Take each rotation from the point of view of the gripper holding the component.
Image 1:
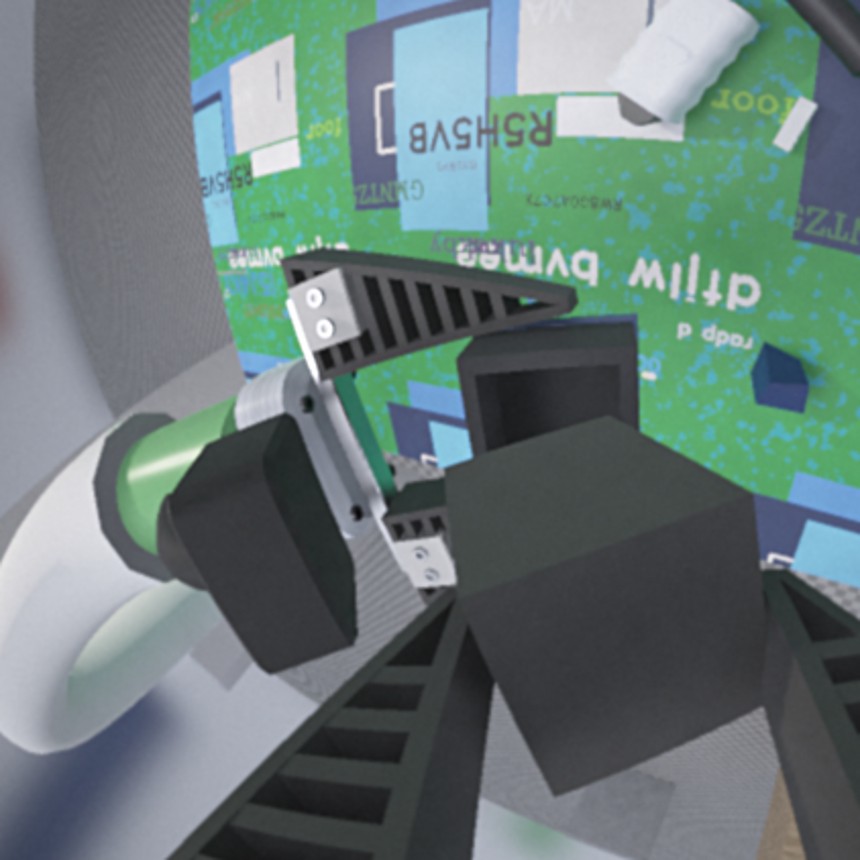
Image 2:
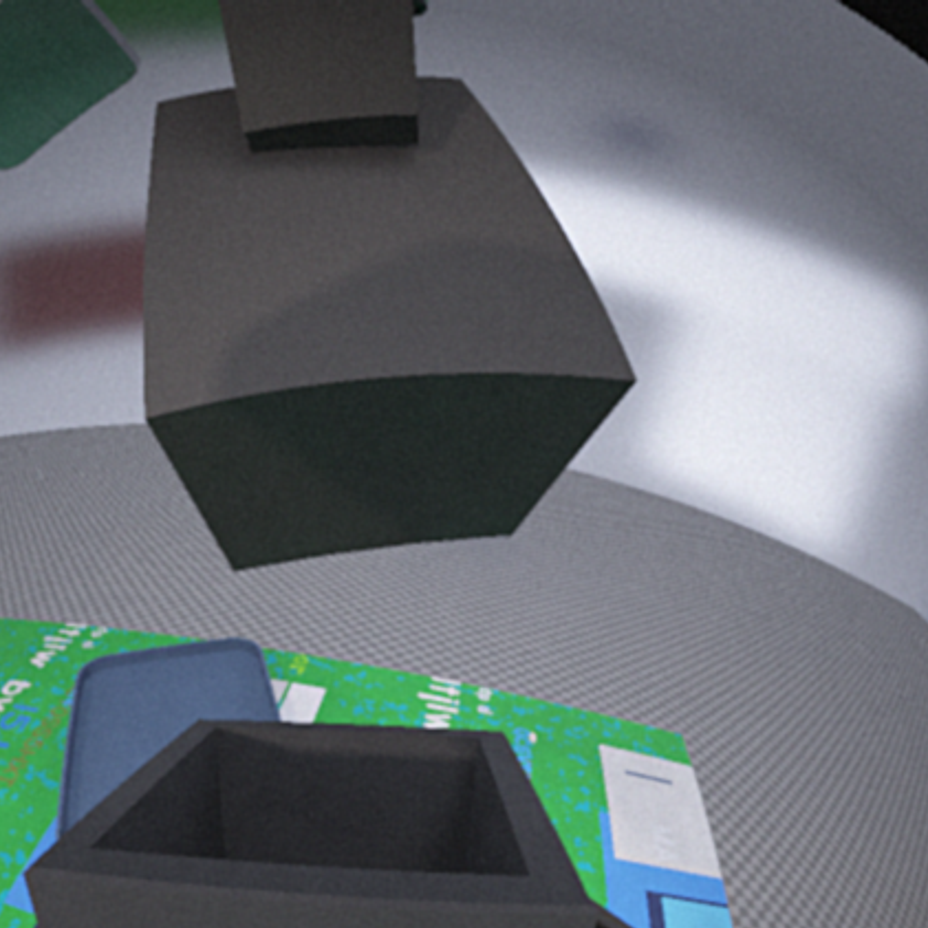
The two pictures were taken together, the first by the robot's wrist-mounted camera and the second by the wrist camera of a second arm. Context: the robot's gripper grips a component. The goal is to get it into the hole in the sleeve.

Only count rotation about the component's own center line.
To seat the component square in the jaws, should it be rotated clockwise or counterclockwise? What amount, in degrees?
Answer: 9.7 degrees clockwise
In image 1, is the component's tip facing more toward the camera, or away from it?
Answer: away
